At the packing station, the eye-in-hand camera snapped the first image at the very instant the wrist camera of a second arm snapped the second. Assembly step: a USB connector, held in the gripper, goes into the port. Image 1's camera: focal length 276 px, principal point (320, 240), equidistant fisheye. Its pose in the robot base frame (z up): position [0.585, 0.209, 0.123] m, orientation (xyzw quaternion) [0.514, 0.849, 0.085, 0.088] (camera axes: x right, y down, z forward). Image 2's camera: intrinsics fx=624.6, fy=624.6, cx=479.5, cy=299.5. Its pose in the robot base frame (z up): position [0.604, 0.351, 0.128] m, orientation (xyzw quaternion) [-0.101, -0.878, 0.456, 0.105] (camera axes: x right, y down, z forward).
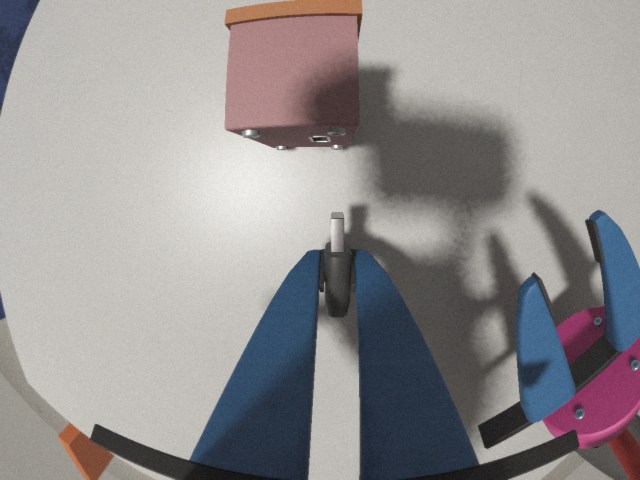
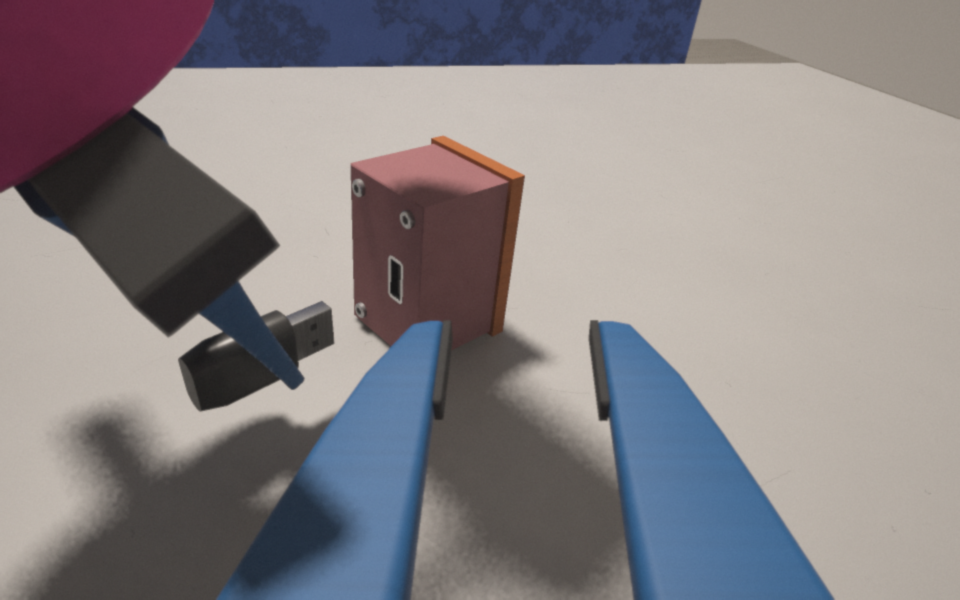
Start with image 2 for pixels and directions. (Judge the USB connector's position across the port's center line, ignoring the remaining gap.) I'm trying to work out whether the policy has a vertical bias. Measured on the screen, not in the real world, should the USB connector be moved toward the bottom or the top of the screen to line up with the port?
Top

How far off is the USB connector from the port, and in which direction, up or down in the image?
4.2 mm down

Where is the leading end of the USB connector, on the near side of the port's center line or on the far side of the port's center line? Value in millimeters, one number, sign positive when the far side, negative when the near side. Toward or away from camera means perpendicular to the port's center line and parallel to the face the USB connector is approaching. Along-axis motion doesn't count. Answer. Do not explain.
-4.4

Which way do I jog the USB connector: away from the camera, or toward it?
away

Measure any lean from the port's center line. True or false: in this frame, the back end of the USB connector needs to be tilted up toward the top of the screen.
True

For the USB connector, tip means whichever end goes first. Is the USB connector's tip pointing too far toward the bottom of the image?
No

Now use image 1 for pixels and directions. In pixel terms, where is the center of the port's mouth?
(320, 139)

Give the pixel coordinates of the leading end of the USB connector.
(337, 214)

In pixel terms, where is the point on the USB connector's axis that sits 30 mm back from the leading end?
(337, 292)

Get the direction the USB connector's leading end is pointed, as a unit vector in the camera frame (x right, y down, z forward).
[-0.02, -0.96, -0.27]

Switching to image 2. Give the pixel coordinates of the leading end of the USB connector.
(328, 322)

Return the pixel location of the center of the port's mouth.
(395, 280)

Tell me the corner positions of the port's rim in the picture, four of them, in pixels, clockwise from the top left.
(390, 258), (401, 265), (400, 301), (390, 293)

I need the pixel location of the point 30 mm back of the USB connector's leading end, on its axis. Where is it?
(218, 372)

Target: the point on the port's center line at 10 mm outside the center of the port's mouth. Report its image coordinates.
(366, 290)

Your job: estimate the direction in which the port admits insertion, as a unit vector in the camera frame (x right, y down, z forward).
[0.73, -0.33, 0.60]

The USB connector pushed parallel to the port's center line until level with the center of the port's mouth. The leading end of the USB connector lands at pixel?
(408, 290)

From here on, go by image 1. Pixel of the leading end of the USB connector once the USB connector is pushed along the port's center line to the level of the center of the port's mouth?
(338, 139)
